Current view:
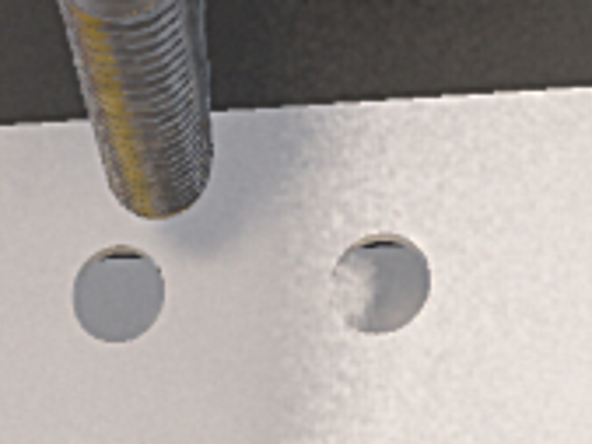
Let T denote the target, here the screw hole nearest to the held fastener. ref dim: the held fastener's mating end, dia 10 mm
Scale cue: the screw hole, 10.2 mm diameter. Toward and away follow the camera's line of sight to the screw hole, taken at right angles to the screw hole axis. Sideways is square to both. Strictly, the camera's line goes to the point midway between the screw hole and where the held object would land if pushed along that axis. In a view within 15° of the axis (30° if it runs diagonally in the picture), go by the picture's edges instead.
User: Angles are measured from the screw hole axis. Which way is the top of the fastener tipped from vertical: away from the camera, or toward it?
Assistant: toward

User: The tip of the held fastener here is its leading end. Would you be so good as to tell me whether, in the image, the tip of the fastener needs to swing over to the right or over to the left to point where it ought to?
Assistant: It needs to swing 2° over to the right.

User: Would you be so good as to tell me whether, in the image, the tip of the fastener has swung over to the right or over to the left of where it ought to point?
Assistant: It has swung 2° over to the left.

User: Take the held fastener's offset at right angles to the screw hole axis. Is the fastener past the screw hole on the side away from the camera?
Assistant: Yes

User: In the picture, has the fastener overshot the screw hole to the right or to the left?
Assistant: It has overshot to the right.
